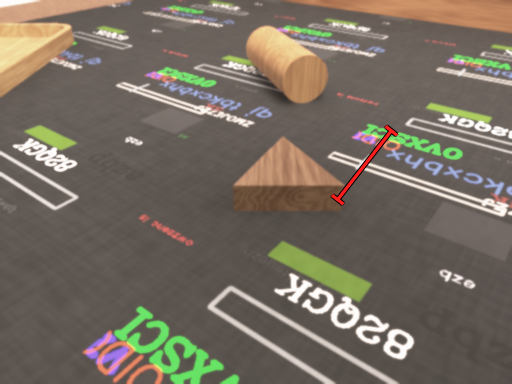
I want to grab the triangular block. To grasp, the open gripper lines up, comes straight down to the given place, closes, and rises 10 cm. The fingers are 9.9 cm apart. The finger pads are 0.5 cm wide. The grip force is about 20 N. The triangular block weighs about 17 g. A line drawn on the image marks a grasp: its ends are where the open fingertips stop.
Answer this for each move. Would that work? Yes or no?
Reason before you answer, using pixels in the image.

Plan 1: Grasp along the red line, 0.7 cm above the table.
Open fingertips: (337, 199) and (391, 130)
Way in: a finger hits the triangular block at (338, 186).
Answer: No
